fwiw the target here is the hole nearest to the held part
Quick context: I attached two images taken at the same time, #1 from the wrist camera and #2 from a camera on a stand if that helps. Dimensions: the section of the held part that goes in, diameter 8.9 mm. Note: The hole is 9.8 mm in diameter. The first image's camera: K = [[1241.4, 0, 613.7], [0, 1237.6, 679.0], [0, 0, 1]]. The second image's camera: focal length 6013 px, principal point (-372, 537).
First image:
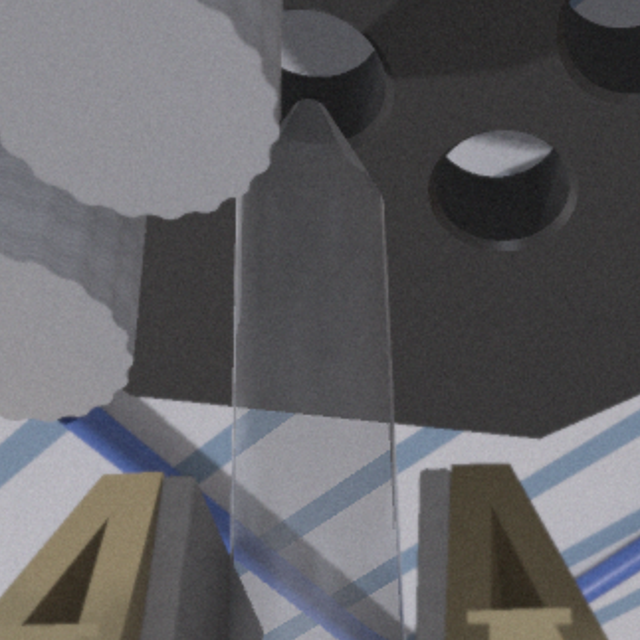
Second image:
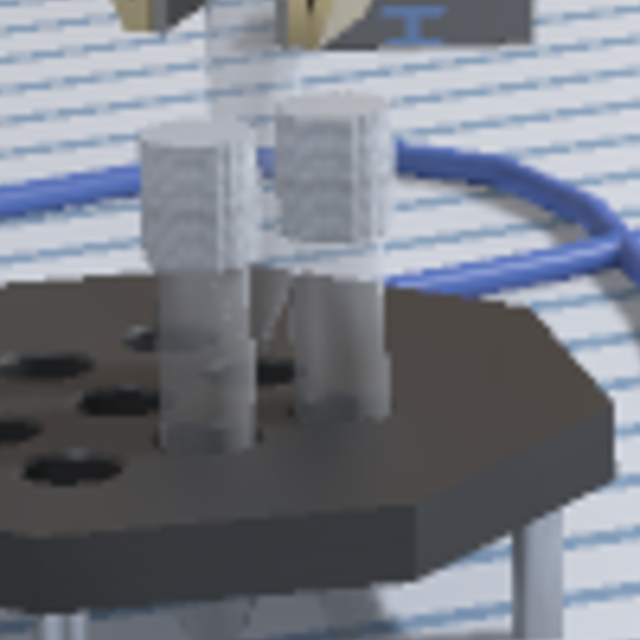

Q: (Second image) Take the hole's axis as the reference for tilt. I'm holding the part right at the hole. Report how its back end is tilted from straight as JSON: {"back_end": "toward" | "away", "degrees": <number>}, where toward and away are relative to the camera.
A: {"back_end": "away", "degrees": 4}
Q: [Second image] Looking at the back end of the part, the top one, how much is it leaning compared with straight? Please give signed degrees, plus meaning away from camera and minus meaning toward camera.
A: +4°
